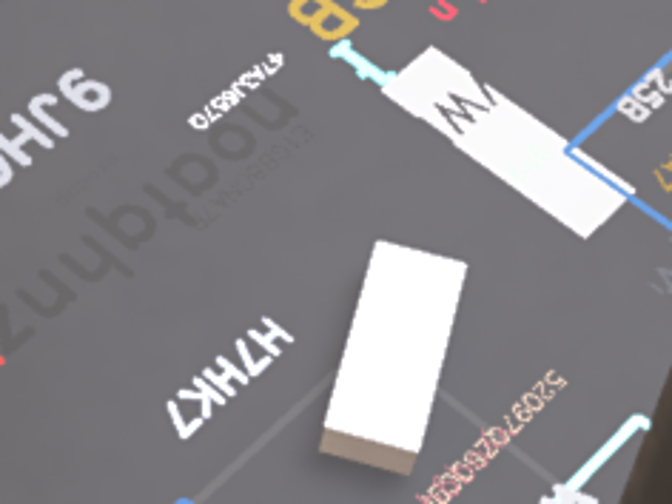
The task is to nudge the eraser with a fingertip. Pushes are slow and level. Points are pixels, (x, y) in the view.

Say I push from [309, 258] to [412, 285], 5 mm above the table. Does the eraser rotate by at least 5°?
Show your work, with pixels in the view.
In the view, it goes mostly right.
The center of mass is at [393, 356].
The push's line passes above the center of mass.
Pushing right, above the center of mass, turns it clockwise.
Answer: Yes.
